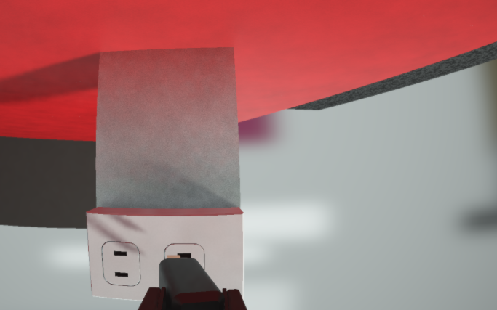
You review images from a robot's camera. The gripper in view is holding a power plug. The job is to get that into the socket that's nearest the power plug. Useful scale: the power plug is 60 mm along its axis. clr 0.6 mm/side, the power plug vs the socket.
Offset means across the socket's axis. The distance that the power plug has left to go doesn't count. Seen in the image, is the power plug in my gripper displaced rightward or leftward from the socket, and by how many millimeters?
Leftward, 6 mm
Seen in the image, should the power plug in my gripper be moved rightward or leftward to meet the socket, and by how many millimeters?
Rightward, 6 mm
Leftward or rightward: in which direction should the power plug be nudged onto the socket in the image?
Rightward
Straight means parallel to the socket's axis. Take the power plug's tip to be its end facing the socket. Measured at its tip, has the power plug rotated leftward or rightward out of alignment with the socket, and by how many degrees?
Leftward, 13°
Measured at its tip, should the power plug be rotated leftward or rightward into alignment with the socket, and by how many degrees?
Rightward, 13°
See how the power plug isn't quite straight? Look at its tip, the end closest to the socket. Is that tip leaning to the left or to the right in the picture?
Left
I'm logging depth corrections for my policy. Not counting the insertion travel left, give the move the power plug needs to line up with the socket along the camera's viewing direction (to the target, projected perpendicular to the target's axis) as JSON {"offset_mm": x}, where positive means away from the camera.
{"offset_mm": 1}
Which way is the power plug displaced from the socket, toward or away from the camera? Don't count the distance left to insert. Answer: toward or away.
toward
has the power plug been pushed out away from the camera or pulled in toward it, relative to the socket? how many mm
pulled in toward the camera, 1 mm
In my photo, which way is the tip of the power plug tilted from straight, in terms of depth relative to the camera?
Away from the camera
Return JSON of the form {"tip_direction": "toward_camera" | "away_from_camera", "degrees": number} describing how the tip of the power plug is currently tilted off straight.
{"tip_direction": "away_from_camera", "degrees": 2}
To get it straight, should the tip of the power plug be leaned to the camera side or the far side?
Lean it 2° to the camera side.
